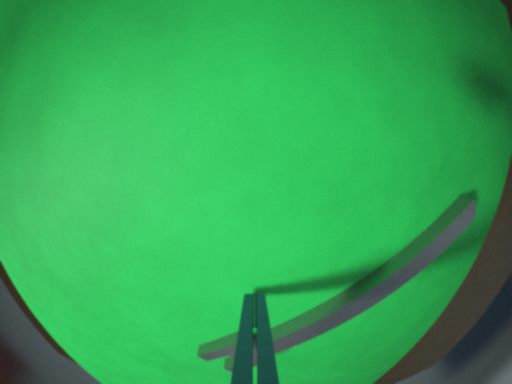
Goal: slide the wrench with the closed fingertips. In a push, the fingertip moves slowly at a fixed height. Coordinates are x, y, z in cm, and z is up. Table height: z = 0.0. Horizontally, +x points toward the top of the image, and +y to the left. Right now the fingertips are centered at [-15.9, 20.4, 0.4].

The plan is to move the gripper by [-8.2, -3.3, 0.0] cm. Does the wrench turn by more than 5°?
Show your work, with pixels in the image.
The push goes from [254, 296] to [288, 346].
In the image, it goes mostly down.
The center of mass is at [326, 316].
The push's line passes left of the center of mass.
Pushing down, left of the center of mass, turns it counterclockwise.
Answer: Yes.
